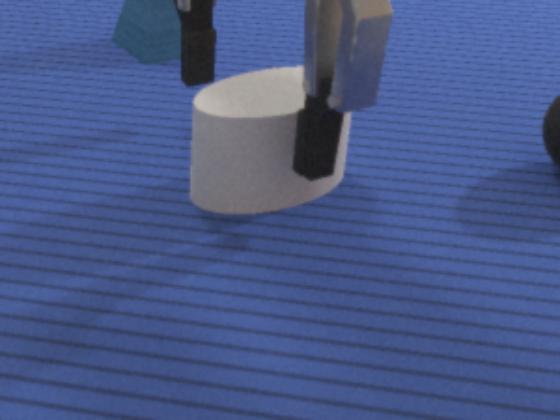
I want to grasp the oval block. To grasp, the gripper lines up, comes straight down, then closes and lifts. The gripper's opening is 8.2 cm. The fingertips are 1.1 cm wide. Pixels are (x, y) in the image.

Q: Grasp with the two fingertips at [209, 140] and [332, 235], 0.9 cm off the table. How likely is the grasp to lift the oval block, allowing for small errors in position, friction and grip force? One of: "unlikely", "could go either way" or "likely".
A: likely
